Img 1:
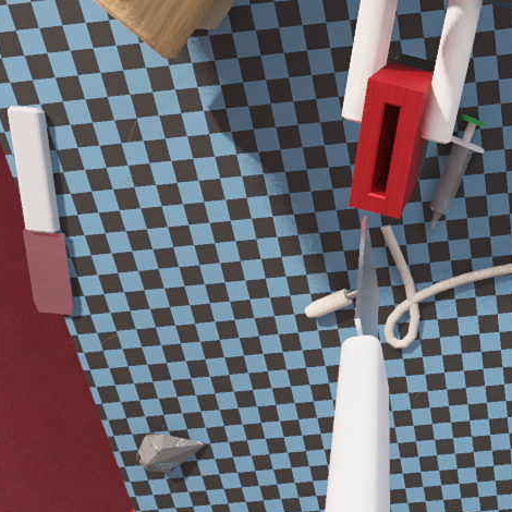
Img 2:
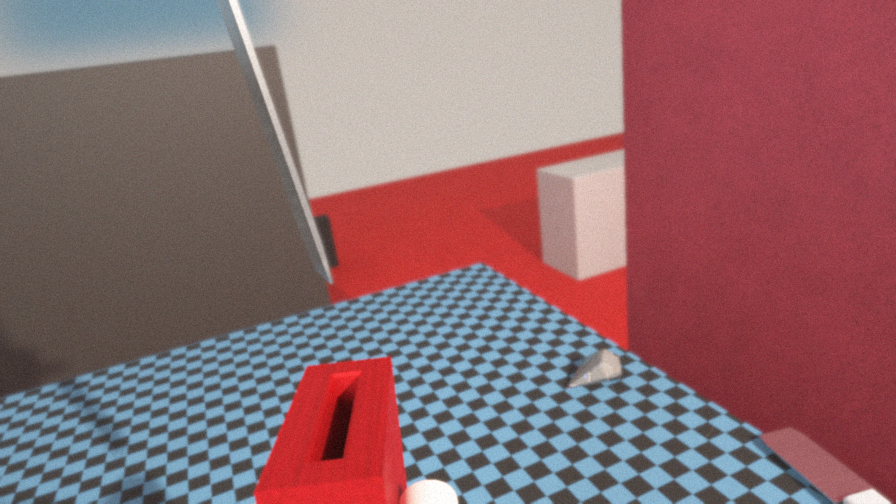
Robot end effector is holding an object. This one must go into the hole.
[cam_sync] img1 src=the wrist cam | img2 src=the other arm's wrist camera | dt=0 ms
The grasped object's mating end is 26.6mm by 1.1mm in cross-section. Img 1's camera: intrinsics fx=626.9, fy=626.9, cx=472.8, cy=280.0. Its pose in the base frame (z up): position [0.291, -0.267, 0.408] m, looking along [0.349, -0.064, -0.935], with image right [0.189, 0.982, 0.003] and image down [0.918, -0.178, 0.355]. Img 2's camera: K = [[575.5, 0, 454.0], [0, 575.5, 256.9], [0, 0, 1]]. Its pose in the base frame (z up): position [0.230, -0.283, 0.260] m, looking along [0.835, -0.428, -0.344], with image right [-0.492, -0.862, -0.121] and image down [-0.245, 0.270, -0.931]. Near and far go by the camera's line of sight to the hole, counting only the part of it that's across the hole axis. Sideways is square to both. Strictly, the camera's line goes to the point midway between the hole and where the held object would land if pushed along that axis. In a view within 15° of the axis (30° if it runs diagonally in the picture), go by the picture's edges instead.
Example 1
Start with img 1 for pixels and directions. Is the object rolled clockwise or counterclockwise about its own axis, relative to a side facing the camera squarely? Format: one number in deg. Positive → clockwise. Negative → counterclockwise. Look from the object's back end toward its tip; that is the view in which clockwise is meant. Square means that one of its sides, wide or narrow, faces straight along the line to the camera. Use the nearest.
-10.6
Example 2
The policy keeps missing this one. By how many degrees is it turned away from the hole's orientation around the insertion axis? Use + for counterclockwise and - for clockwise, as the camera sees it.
17.1°
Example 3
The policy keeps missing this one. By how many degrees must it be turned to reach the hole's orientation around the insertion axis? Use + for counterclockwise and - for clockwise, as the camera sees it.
-17.1°
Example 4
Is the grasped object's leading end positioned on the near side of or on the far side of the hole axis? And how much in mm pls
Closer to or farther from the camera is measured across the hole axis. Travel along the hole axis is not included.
23.6 mm to the far side
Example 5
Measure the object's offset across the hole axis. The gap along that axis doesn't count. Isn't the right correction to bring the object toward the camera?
Yes
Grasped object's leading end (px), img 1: (371, 248)
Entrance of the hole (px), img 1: (384, 152)
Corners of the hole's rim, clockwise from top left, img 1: (384, 103), (400, 107), (384, 197), (369, 193)
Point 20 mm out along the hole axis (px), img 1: (371, 170)
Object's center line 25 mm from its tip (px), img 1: (369, 288)
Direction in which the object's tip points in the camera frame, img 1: [-0.12, -0.51, 0.85]
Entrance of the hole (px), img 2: (337, 409)
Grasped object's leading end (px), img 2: (323, 275)
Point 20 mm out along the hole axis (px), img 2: (320, 300)
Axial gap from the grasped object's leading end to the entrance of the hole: 17.9 mm
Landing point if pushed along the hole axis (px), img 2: (335, 354)
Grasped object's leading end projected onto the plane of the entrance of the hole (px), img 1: (381, 227)
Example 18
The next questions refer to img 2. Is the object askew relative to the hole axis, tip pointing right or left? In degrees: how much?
10.8° right
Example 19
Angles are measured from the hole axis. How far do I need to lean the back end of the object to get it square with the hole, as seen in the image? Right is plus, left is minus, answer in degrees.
10.8°
